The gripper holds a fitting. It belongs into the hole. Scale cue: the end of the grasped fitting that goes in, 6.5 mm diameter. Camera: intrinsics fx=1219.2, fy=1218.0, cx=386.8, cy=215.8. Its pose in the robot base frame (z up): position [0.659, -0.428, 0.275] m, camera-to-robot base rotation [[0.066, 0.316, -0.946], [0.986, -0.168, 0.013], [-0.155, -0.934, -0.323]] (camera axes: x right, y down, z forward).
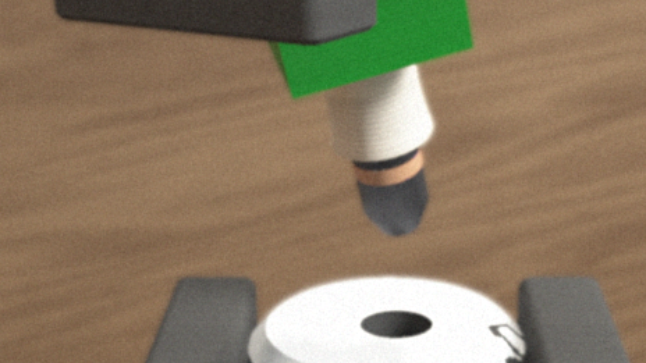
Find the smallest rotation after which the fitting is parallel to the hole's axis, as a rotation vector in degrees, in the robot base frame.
[-11, -14, 2]
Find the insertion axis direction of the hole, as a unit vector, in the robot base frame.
[0.00, -0.15, -0.99]
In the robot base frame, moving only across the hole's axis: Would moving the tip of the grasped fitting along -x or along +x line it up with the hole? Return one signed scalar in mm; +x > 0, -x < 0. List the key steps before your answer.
Move right ≈ -0.5 mm, along [0.07, 0.99, -0.15]
Move to the far side ≈ 0.4 mm, along [-1.00, 0.07, -0.01]
x: -0.5 × 0.07 + 0.4 × -1.0 = -0.4 mm
=> -0.4
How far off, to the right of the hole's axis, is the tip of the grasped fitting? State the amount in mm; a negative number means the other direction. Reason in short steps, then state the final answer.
Tip at [400, 224], hole at [396, 323]
Gap along the axis ≈ 10.6 mm
Pushed straight in, it lands at [401, 325]
Its miss has a component of 4.7 px right
Scale that way ≈ 10.02 px/mm
Offset = 4.7 / 10.02 = 0.5 mm
=> 0.5
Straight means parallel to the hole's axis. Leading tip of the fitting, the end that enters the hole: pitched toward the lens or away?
Away
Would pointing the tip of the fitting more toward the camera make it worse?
No
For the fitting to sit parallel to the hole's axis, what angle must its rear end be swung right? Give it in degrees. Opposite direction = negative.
10
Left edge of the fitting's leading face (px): [381, 227]
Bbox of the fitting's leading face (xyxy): [381, 213, 420, 236]
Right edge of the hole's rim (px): [433, 323]
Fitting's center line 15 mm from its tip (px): [371, 88]
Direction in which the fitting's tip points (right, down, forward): [0.18, 0.82, 0.54]
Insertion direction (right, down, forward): [0.01, 0.95, 0.32]
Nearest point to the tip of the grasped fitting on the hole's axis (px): [395, 223]
